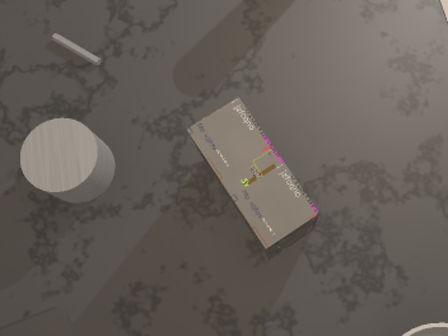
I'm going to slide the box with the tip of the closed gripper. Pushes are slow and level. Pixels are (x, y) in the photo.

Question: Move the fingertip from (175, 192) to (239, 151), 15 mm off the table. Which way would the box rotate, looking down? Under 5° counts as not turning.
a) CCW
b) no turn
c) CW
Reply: c
